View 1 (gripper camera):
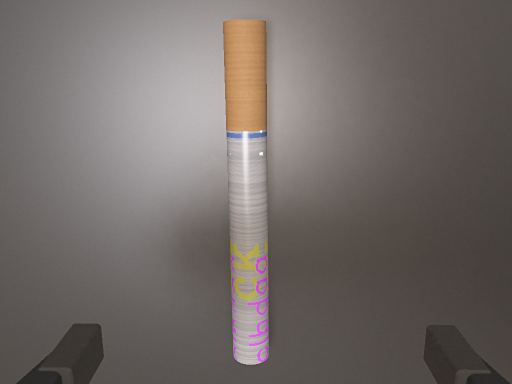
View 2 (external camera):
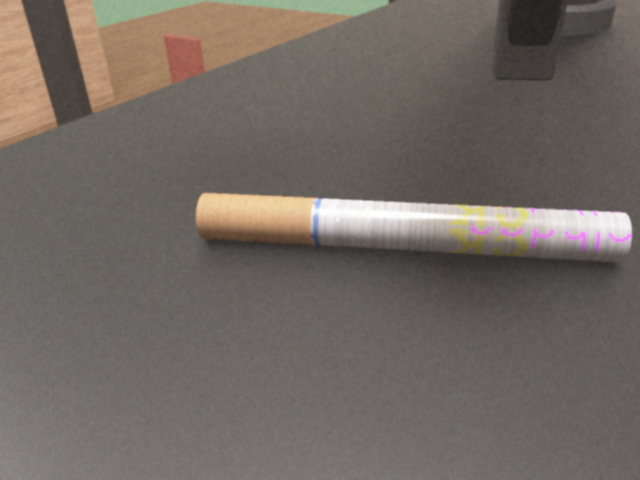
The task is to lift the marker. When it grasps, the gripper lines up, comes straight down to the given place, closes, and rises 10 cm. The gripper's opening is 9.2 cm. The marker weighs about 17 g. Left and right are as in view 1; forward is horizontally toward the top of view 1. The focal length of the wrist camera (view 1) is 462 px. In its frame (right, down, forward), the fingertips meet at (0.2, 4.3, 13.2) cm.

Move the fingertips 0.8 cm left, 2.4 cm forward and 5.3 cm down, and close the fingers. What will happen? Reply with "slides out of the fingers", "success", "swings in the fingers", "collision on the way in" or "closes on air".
closes on air

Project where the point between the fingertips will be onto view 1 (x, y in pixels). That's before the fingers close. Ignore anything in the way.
(243, 210)
